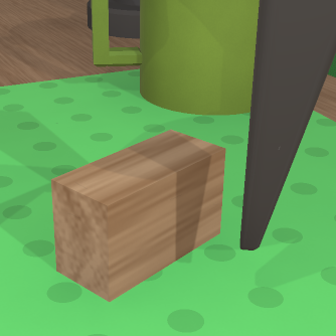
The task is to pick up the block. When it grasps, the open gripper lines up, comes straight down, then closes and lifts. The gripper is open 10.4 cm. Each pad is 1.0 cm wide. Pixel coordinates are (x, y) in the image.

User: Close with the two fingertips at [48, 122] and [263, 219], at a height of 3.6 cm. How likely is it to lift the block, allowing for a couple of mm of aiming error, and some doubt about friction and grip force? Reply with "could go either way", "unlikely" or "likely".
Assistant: could go either way
